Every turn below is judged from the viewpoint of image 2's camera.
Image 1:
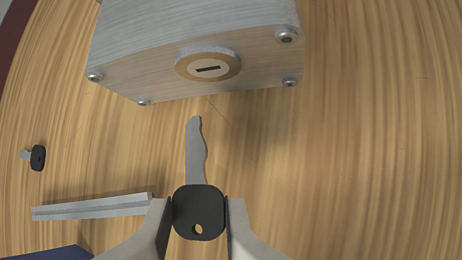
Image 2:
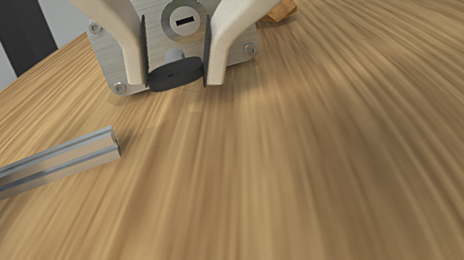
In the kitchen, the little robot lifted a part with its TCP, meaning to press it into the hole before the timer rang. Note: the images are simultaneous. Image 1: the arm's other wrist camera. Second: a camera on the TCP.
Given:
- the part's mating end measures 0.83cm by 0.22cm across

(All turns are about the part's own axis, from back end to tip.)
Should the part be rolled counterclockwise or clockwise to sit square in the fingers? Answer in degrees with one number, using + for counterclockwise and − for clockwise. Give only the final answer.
-19
